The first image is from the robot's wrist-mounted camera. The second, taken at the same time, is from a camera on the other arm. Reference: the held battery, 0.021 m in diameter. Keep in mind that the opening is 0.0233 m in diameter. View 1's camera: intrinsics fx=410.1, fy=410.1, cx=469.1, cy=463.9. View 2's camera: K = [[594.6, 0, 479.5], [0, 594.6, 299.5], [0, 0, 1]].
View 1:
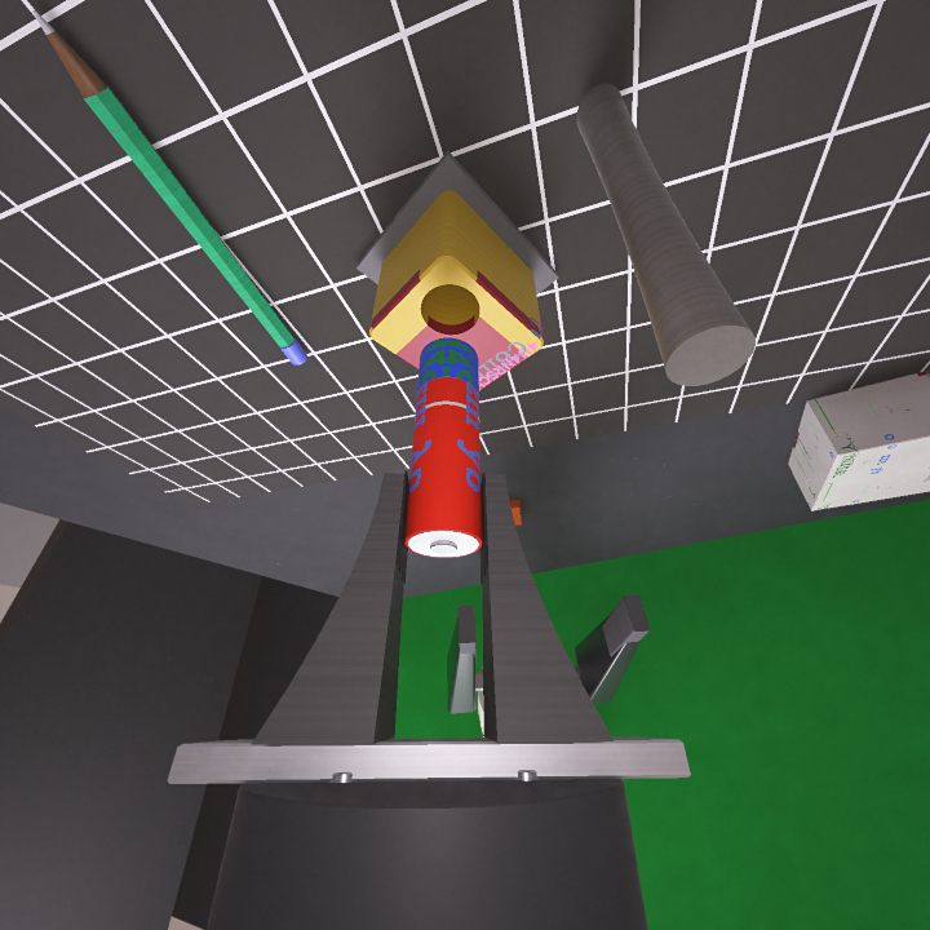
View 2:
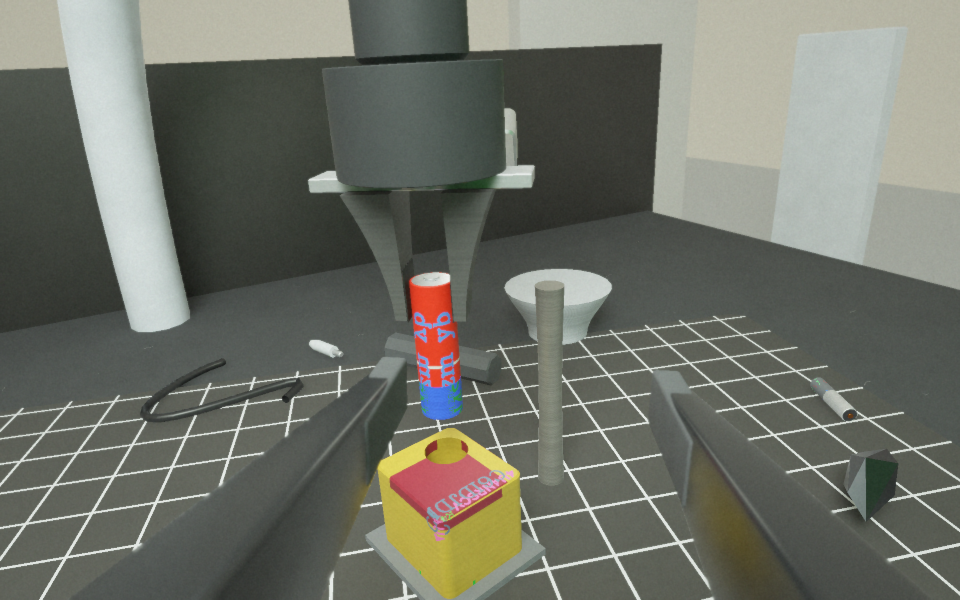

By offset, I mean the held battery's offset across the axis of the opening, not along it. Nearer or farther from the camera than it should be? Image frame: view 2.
nearer
